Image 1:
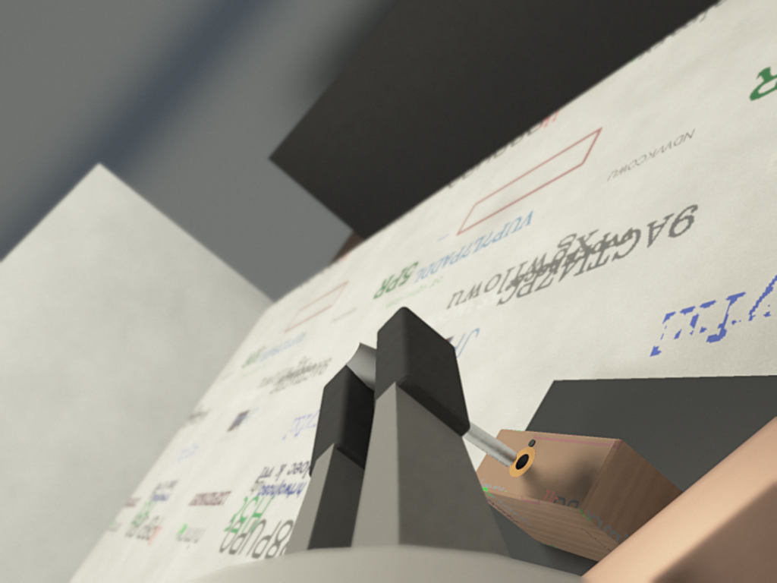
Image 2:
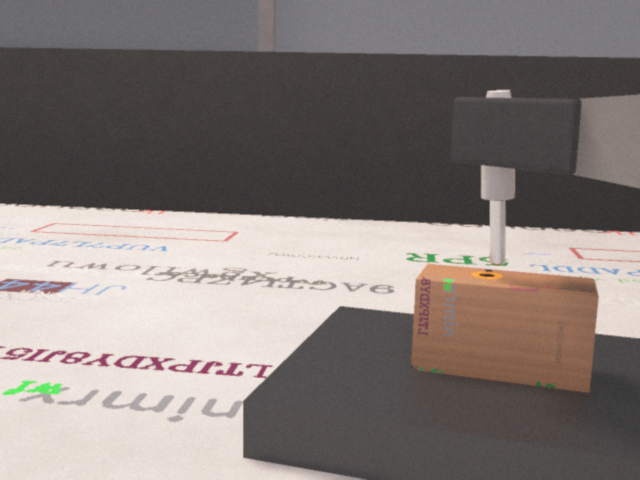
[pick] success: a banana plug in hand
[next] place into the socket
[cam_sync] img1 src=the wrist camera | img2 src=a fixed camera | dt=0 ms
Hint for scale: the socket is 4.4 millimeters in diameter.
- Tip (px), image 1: [512, 460]
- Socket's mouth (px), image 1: [522, 461]
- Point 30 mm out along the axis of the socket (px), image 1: [427, 385]
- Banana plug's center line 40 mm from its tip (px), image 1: [370, 364]
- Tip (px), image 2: [497, 263]
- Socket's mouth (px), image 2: [487, 275]
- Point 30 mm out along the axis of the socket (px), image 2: [494, 164]
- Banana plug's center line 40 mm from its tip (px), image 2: [498, 111]
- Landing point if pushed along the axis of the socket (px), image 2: [496, 277]
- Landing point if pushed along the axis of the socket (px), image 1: [524, 469]
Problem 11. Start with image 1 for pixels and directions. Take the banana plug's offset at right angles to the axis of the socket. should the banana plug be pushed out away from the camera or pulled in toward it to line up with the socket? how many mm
pushed out away from the camera, 3 mm
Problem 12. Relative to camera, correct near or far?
Far
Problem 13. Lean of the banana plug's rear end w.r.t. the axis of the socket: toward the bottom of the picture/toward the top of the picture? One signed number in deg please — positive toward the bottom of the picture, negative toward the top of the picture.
5
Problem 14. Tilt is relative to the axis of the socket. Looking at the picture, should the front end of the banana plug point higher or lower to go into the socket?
lower
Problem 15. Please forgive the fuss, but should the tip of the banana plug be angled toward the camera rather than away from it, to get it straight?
No
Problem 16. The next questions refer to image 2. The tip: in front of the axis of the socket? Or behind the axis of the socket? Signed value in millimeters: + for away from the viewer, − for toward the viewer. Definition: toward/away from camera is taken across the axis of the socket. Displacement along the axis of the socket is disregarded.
-2
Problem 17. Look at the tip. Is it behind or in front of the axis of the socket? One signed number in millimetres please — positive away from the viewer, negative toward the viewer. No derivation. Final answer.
-2
